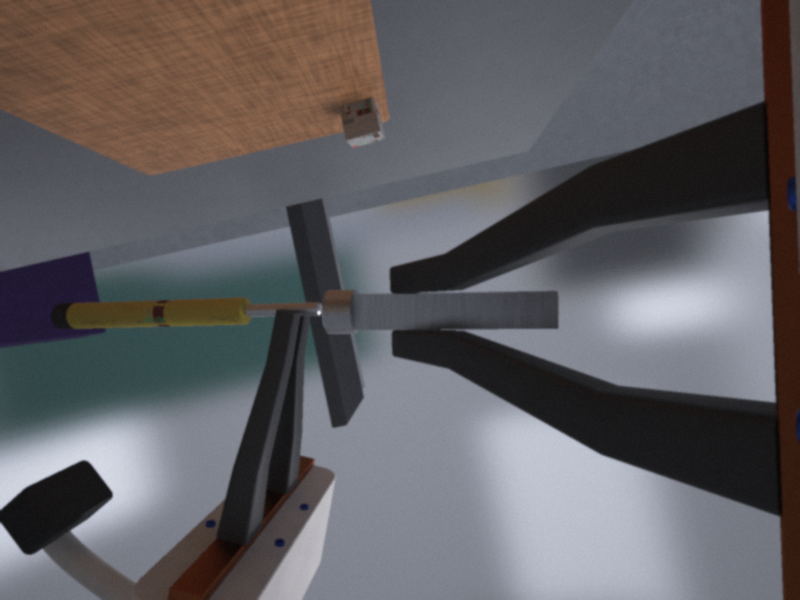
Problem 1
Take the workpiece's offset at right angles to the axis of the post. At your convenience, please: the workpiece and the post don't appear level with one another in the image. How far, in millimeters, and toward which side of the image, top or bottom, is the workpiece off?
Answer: Toward the bottom, 1 mm
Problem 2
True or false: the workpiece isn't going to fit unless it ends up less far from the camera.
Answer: False
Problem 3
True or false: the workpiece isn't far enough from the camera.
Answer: True
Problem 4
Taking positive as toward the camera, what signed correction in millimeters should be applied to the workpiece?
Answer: -61 mm
